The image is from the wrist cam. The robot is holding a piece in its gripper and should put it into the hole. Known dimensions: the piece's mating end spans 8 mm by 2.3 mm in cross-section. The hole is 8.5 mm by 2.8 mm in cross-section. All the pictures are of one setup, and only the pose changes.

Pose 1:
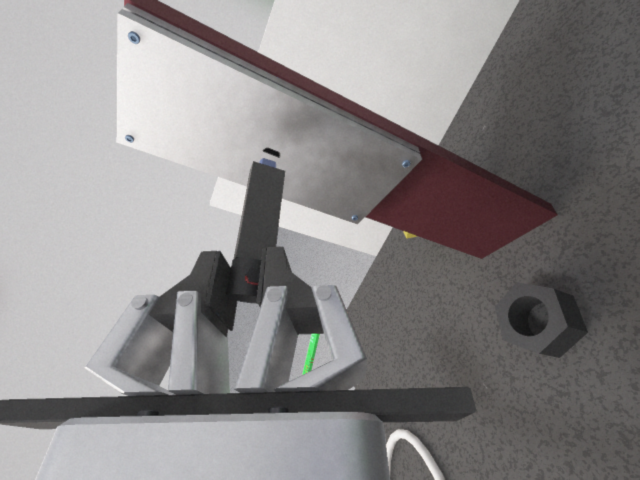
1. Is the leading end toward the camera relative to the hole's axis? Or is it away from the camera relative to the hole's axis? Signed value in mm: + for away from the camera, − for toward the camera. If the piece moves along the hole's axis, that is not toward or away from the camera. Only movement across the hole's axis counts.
-4.5

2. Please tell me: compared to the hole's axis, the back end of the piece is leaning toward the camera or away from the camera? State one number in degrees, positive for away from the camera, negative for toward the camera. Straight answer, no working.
10

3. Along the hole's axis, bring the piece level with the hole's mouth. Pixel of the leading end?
[271, 144]

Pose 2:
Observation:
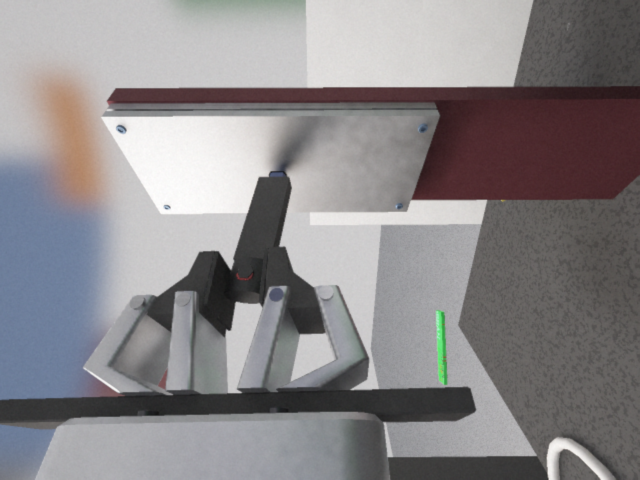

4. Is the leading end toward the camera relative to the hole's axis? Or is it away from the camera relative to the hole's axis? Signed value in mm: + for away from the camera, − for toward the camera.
-0.1

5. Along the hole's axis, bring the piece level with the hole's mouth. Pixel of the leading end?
[277, 173]

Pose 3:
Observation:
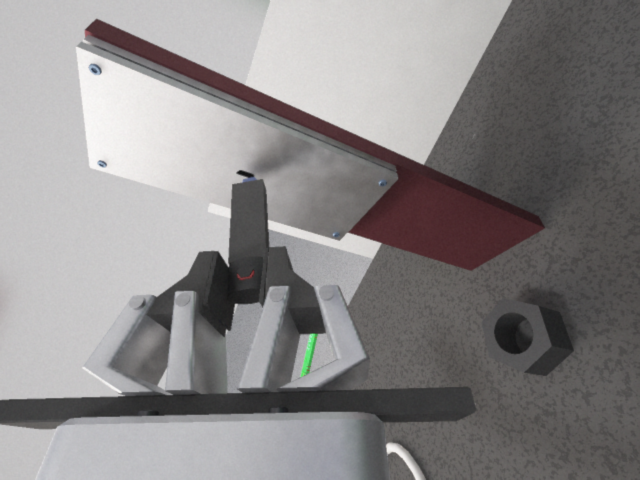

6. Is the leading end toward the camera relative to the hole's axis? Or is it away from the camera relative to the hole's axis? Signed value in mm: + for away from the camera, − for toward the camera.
0.6

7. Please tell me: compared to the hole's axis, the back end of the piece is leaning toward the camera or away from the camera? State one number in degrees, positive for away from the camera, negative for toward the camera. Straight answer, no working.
-6

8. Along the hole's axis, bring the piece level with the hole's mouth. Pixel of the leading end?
[250, 176]

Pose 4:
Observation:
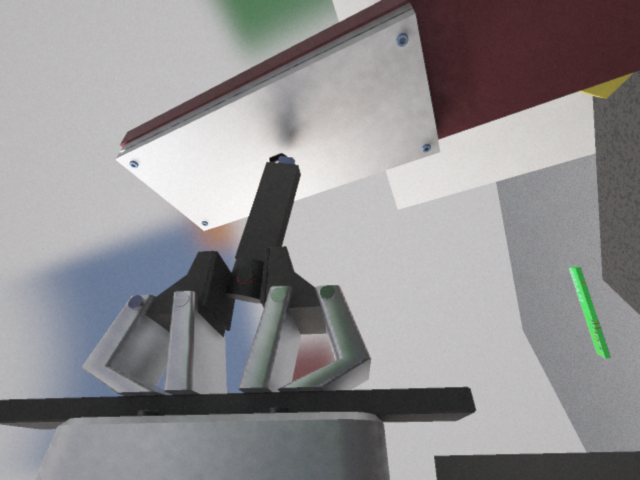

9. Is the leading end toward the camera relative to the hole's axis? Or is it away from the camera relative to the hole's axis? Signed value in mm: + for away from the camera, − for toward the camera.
-3.1

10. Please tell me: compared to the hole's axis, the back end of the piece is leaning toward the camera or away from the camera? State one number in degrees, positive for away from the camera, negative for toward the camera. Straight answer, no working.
14

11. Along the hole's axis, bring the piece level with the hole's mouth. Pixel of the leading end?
[287, 153]

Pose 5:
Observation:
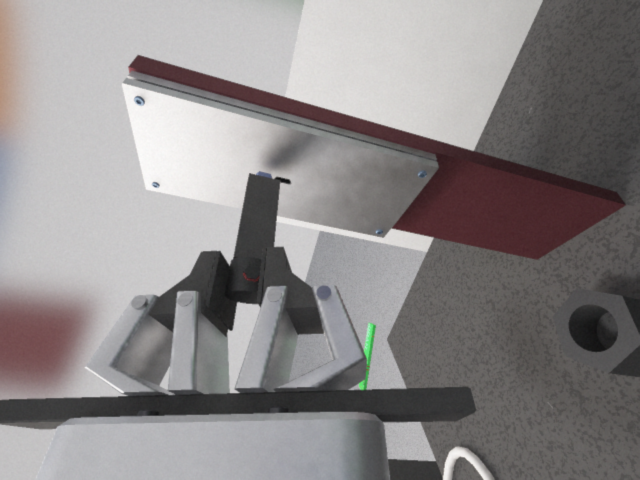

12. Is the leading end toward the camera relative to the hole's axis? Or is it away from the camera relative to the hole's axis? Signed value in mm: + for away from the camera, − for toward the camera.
-4.0

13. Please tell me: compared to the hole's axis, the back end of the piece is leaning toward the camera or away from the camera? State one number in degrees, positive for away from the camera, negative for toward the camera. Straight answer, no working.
-1

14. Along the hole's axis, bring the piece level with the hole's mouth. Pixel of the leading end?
[265, 170]

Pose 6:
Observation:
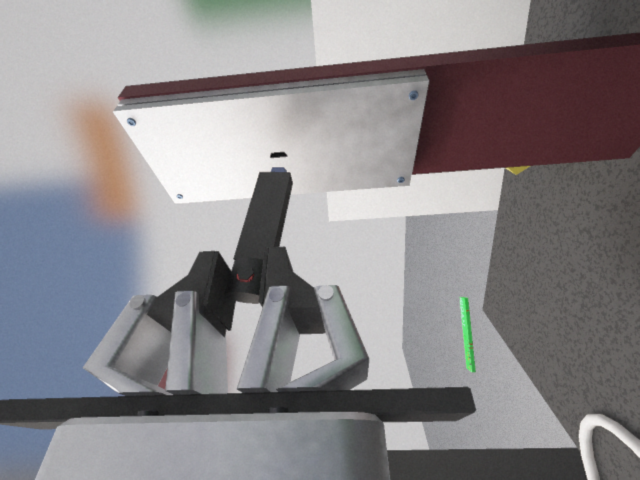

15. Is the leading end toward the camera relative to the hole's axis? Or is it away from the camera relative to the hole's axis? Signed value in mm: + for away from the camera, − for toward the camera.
-2.9

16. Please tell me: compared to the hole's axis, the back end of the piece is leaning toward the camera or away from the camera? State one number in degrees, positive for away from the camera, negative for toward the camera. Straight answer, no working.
6

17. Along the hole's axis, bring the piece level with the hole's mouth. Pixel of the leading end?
[280, 150]

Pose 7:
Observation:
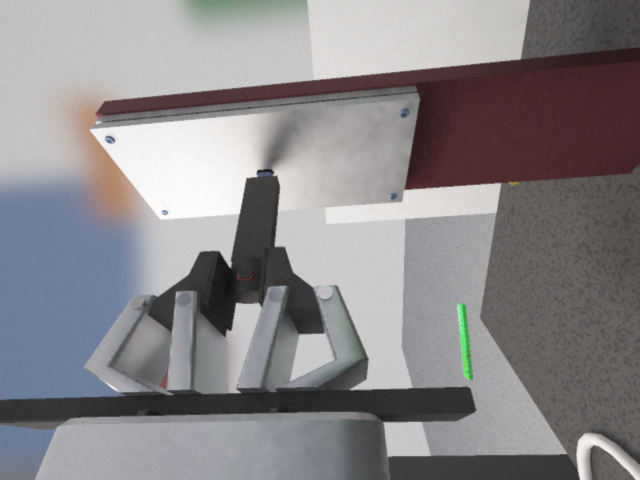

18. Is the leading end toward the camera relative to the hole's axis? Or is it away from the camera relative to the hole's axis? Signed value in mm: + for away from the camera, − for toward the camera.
0.0

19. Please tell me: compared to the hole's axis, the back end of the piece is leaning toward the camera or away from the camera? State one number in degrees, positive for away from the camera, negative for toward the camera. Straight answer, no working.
0

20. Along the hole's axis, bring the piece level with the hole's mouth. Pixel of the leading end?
[264, 172]

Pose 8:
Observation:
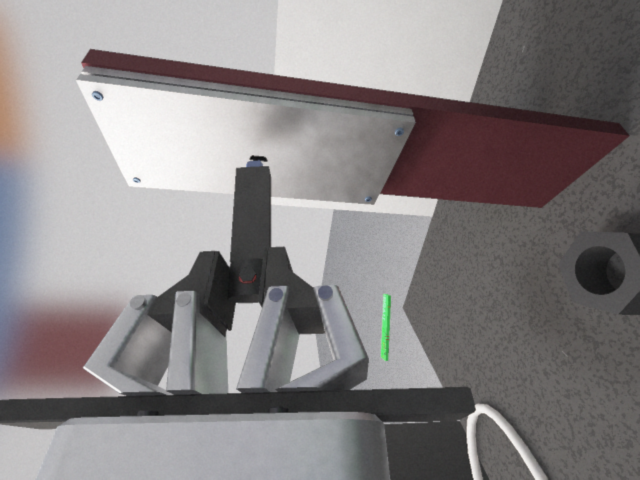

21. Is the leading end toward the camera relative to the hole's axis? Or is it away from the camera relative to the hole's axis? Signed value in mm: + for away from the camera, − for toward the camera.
-5.7

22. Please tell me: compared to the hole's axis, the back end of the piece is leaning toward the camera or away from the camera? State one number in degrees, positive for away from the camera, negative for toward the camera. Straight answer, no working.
4

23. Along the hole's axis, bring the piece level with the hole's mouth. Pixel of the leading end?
[255, 149]
